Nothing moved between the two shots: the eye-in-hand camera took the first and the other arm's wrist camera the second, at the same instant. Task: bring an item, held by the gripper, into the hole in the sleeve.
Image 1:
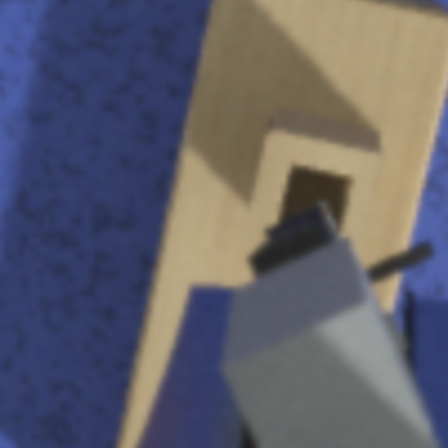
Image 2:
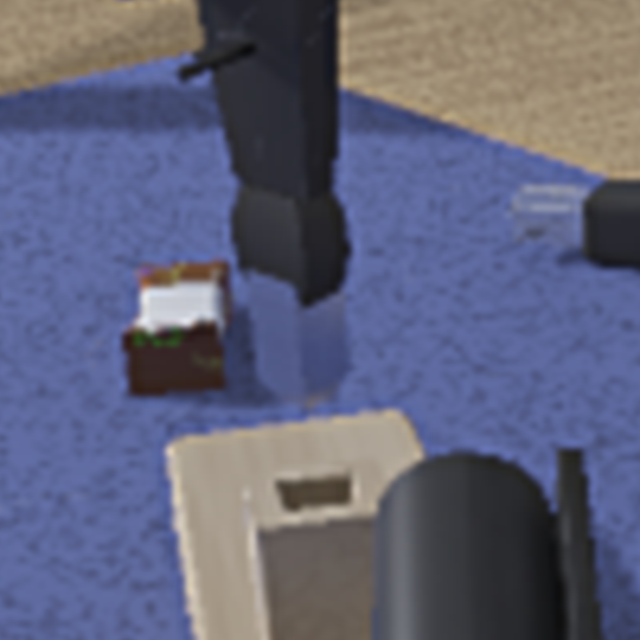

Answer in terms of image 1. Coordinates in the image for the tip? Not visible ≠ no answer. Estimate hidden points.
(309, 236)

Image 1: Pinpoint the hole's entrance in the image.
(314, 200)

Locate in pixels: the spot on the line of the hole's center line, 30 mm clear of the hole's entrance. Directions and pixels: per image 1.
(311, 260)

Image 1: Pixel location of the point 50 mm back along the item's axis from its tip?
(320, 317)

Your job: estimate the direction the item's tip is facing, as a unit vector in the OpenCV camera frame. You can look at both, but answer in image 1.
[-0.05, -0.11, 0.99]

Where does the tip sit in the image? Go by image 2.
(306, 397)

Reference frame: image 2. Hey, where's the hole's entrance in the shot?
(317, 491)

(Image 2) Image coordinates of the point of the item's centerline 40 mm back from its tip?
(271, 50)

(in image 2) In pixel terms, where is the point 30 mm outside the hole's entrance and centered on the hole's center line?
(292, 232)

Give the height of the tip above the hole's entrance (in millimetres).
10.4 mm

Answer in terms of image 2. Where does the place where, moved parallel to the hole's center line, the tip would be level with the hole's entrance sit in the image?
(315, 483)

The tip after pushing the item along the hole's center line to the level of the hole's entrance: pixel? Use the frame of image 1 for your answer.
(310, 217)

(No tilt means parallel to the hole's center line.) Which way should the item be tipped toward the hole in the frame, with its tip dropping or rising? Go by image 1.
rising

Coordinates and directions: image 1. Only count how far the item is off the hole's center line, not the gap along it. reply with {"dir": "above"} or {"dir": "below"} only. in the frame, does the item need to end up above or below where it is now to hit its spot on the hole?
{"dir": "above"}

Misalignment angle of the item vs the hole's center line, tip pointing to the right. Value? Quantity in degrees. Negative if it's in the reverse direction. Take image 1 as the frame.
-2

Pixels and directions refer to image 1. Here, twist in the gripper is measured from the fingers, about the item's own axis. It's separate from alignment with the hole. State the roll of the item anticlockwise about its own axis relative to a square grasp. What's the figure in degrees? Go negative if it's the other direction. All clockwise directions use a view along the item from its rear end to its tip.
28
